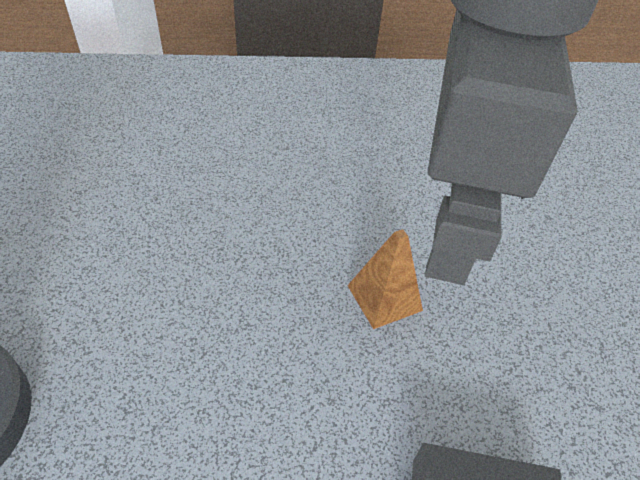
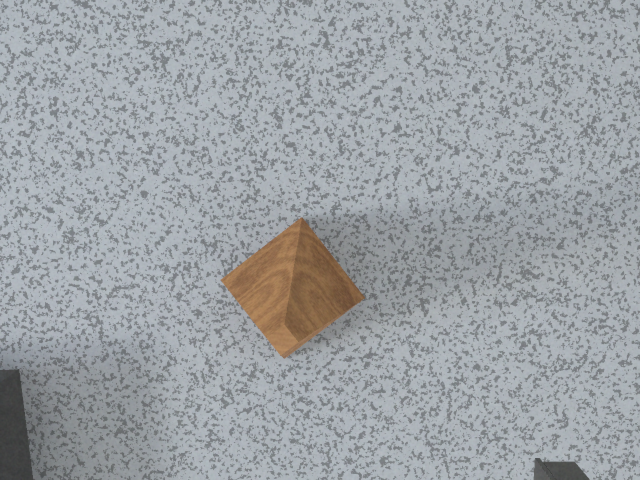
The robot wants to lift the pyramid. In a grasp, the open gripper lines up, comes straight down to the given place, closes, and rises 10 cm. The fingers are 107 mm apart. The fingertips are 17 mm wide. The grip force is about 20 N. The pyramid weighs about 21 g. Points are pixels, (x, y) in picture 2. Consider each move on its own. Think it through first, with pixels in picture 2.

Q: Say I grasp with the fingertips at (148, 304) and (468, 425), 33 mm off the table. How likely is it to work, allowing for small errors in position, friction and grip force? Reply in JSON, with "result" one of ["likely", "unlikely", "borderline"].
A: Way in: clear.
The fingers overlap it by 27 mm from their tips.
They meet a corner or a slope.
That's too steep for friction to hold.
Answer: {"result": "unlikely"}

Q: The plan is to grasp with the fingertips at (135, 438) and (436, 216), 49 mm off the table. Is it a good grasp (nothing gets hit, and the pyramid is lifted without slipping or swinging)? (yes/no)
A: Way in: clear.
The fingers overlap it by 14 mm from their tips.
Width at the pads: 12 mm
Once gripped, the pads press on it about 15° from head-on.
Weight: about 21 g
Center of mass: (290, 300), 0 mm horizontally from the middle of where it's gripped
The pads can hold that.
Answer: yes

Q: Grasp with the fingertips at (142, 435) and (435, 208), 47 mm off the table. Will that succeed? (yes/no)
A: Way in: clear.
The fingers overlap it by 16 mm from their tips.
Width at the pads: 13 mm
Once gripped, the pads press on it about 15° from head-on.
Weight: about 21 g
Center of mass: (290, 300), 0 mm horizontally from the middle of where it's gripped
The pads can hold that.
Answer: yes

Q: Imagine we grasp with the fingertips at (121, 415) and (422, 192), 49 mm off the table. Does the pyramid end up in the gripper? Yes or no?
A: Way in: clear.
The fingers overlap it by 14 mm from their tips.
Width at the pads: 12 mm
Once gripped, the pads press on it about 15° from head-on.
Weight: about 21 g
Center of mass: (290, 300), 3 mm horizontally from the middle of where it's gripped
The pads can hold that.
Answer: Yes

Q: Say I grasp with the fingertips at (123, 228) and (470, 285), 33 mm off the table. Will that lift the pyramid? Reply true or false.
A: Way in: clear.
The fingers overlap it by 17 mm from their tips.
They meet a corner or a slope.
That's too steep for friction to hold.
Answer: false

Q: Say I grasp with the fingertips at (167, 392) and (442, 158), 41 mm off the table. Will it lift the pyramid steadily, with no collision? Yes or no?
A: Way in: clear.
The fingers overlap it by 23 mm from their tips.
Width at the pads: 16 mm
Once gripped, the pads press on it about 15° from head-on.
Weight: about 21 g
Center of mass: (290, 300), 3 mm horizontally from the middle of where it's gripped
The pads can hold that.
Answer: Yes

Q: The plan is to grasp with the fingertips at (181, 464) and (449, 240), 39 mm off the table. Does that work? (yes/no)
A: Way in: clear.
The fingers overlap it by 16 mm from their tips.
Width at the pads: 17 mm
Once gripped, the pads press on it about 15° from head-on.
Weight: about 21 g
Center of mass: (290, 300), 7 mm horizontally from the middle of where it's gripped
The pads can hold that.
Answer: yes

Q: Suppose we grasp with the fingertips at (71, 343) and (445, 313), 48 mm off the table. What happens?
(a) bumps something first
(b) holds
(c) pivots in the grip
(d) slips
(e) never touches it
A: Way in: clear.
The fingers overlap it by 16 mm from their tips.
Width at the pads: 17 mm
Once gripped, the pads press on it about 20° from head-on.
Weight: about 21 g
Center of mass: (290, 300), 0 mm horizontally from the middle of where it's gripped
The pads can hold that.
Answer: b
